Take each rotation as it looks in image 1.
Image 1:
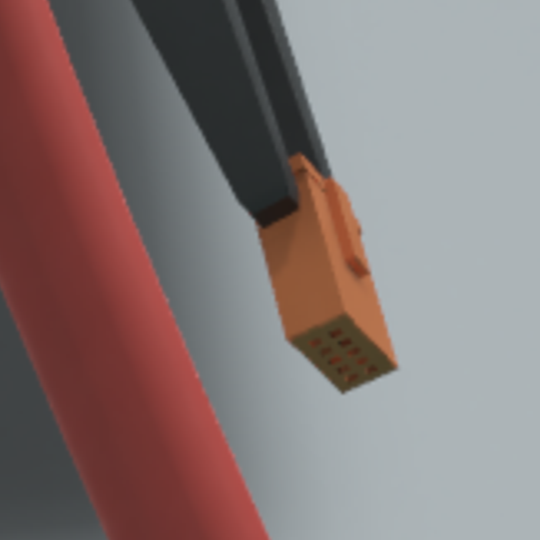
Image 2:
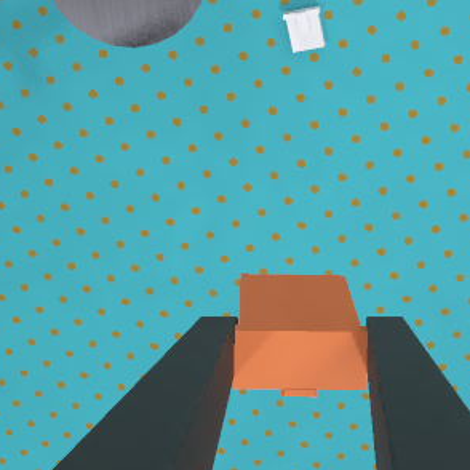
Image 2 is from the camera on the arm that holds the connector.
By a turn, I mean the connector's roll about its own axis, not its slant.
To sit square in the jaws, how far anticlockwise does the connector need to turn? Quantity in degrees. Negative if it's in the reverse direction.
-2.9
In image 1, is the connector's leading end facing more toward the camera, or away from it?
toward
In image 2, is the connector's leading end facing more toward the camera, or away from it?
away
